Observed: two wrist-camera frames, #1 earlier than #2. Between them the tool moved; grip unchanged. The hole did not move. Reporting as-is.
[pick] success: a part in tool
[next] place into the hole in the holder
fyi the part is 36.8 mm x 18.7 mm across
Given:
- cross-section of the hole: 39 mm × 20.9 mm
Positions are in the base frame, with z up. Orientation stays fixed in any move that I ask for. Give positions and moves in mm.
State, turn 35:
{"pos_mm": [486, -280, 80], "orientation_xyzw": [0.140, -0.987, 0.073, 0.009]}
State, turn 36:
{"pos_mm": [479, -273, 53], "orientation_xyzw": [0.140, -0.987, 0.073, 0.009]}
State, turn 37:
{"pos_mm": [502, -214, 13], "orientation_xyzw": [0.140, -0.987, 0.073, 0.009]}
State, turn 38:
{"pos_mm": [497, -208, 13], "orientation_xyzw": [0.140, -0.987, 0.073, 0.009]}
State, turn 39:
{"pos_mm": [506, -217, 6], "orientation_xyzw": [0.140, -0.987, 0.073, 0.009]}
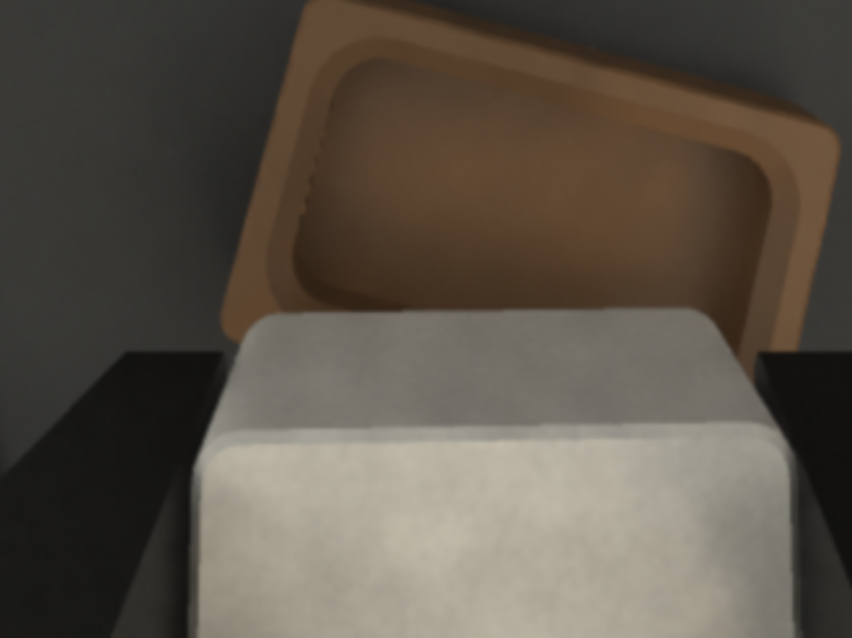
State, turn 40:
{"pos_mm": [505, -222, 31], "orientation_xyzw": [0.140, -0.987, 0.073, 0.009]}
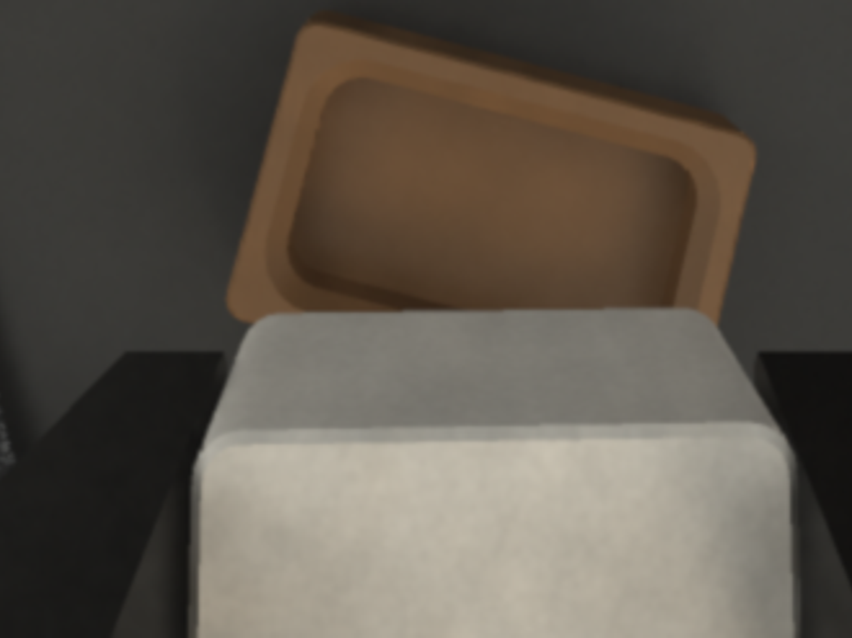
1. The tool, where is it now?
[505, -222, 31]
